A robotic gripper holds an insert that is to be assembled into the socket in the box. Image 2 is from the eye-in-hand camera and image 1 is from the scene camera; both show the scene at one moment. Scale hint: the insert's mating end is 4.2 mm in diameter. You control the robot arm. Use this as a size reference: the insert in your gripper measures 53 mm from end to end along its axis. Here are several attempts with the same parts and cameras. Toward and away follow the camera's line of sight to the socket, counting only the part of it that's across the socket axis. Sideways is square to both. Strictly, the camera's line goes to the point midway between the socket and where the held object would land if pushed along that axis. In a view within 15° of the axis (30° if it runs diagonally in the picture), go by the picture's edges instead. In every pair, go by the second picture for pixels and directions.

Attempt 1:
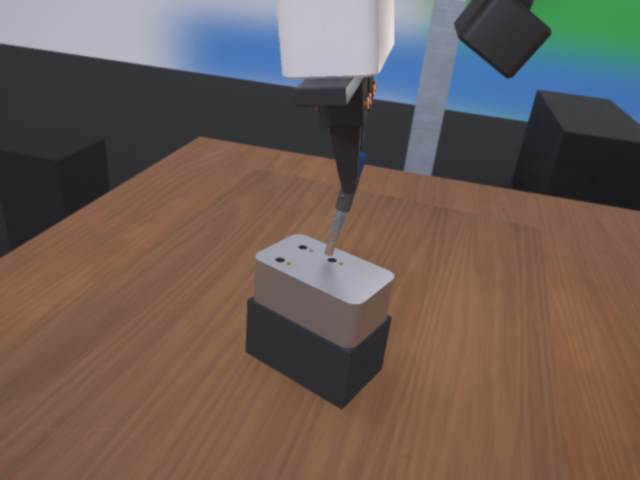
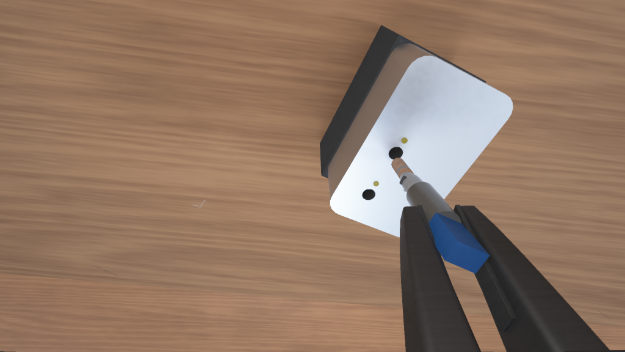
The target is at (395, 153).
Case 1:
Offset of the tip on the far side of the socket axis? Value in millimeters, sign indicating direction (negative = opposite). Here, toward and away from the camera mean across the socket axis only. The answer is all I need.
2

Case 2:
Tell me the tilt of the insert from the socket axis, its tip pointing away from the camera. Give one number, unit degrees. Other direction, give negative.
8

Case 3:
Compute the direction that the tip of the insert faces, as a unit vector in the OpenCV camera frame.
[0.01, -0.35, 0.94]

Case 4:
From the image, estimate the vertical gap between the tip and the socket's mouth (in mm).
3 mm

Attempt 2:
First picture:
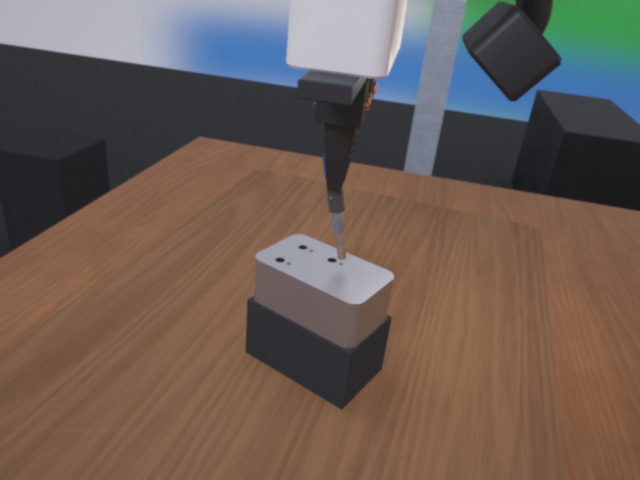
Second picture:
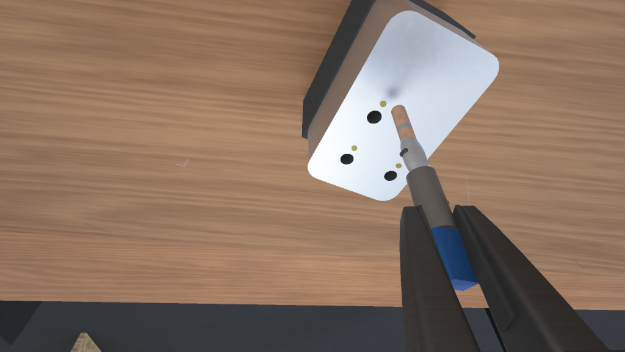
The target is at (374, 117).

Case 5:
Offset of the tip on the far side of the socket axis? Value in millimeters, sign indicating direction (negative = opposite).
-2

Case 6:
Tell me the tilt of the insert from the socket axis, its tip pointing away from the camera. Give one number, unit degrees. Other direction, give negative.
-12

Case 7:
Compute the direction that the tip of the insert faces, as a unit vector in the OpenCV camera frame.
[-0.06, -0.77, 0.64]

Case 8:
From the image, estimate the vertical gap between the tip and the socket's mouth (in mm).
5 mm

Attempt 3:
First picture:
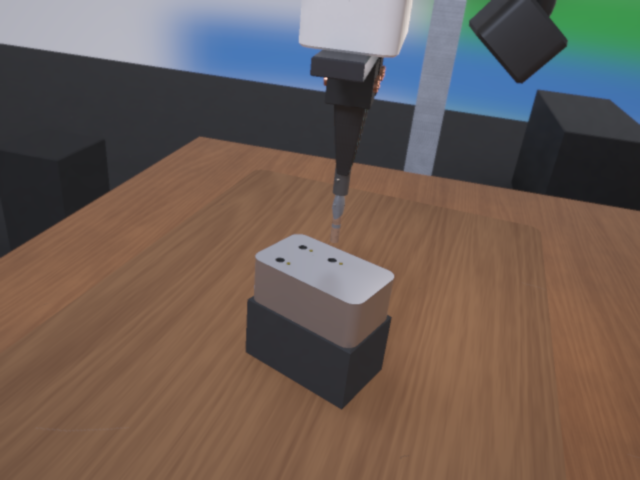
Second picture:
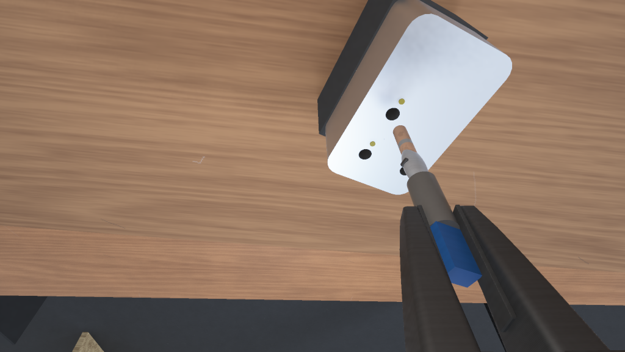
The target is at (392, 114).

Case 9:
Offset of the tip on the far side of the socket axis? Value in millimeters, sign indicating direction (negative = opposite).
0

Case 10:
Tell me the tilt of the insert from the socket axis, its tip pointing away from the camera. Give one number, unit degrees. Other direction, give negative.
0

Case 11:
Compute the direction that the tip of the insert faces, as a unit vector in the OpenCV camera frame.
[-0.01, -0.62, 0.78]

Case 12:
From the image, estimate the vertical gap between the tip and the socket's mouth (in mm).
11 mm

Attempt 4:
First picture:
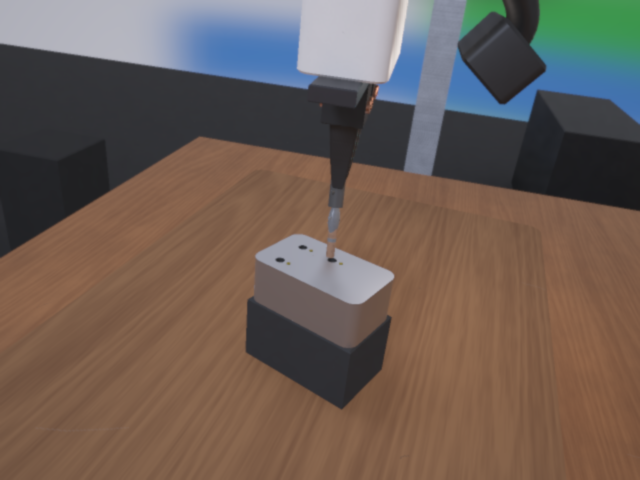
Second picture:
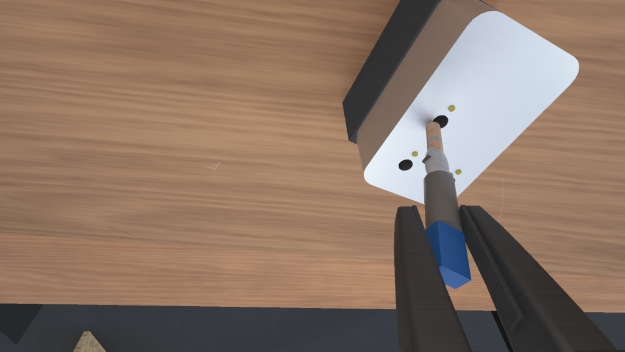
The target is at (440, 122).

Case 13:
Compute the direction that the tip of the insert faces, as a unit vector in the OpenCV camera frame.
[0.21, -0.64, 0.73]

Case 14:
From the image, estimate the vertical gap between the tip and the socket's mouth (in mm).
1 mm

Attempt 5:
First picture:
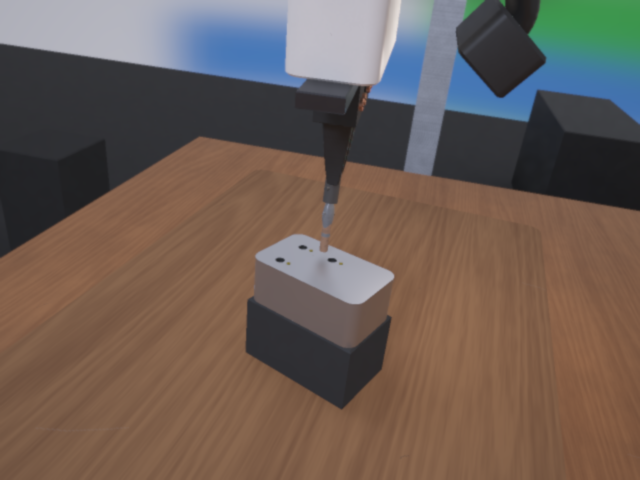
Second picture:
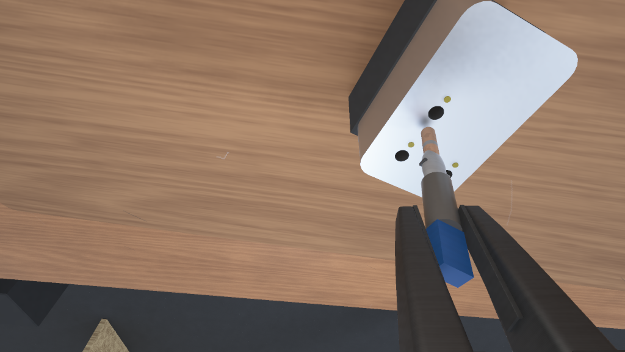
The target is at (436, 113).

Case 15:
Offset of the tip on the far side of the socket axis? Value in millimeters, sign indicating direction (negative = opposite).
3

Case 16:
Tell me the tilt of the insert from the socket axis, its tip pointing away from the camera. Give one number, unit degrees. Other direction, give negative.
4

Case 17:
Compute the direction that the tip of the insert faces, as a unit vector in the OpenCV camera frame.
[0.19, -0.61, 0.77]

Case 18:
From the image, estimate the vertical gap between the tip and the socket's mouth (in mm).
3 mm

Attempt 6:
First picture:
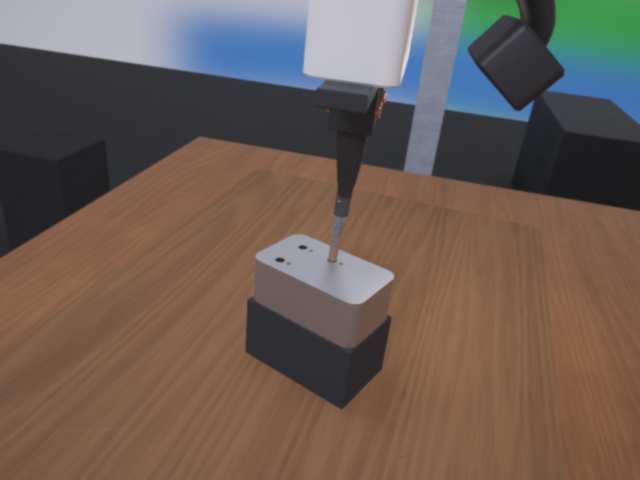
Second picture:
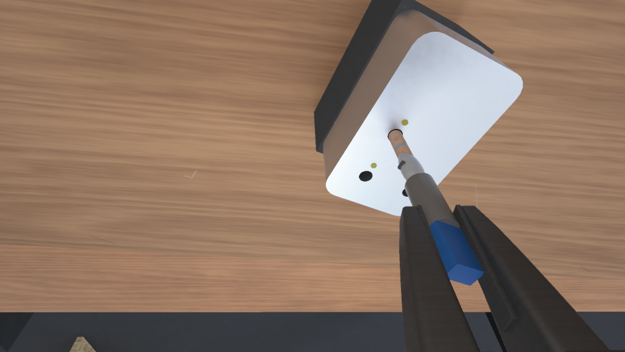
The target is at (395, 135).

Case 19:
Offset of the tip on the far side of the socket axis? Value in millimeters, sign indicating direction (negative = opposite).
0

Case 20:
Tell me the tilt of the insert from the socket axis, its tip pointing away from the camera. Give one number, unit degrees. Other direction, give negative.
2

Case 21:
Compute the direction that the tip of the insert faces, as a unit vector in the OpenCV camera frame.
[-0.04, -0.59, 0.81]

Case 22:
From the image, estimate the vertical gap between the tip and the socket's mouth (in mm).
0 mm
